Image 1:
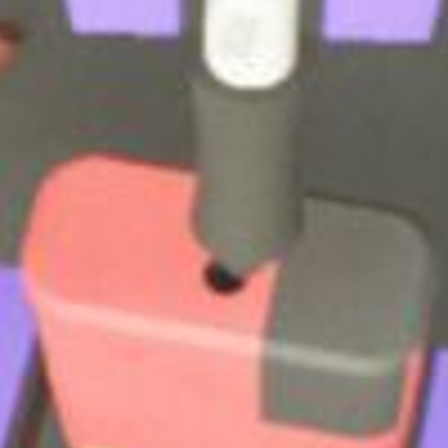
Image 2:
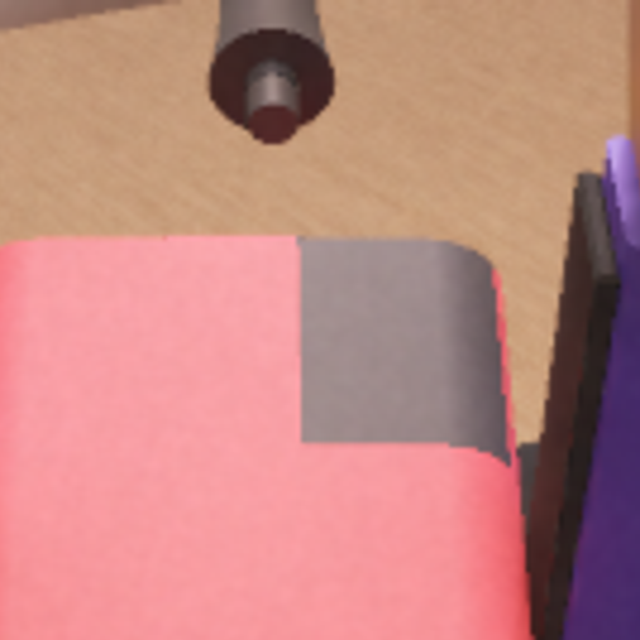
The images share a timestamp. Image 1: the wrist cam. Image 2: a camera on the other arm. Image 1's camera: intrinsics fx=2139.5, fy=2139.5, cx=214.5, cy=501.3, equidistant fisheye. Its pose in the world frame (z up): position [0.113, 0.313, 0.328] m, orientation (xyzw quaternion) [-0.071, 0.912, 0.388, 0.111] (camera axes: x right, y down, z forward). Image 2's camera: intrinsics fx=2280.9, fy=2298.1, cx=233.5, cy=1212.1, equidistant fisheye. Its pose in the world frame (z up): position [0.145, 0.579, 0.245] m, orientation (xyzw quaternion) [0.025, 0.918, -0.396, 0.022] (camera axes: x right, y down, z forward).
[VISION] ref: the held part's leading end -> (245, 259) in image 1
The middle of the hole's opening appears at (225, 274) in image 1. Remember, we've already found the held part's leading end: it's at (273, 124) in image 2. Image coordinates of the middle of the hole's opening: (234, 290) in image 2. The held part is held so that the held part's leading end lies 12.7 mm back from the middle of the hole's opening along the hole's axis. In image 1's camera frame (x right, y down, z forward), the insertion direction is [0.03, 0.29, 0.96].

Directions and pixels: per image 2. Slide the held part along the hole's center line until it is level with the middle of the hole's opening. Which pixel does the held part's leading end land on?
(275, 253)
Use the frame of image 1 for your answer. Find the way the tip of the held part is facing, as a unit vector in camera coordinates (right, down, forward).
[0.00, 0.45, 0.89]
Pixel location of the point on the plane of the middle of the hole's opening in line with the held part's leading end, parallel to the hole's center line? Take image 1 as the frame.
(247, 318)
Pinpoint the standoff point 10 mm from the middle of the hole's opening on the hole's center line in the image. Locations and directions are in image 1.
(223, 226)
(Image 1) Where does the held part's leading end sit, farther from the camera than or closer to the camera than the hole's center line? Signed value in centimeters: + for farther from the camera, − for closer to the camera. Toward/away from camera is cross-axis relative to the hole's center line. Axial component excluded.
-0.4
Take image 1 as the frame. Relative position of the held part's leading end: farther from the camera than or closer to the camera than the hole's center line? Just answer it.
closer
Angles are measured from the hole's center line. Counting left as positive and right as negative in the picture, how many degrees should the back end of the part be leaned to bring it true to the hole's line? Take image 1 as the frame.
2°
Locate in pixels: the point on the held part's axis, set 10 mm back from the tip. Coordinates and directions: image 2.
(270, 52)
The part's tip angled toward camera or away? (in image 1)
toward
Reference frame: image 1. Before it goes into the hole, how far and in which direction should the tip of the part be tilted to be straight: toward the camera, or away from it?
10° away from the camera
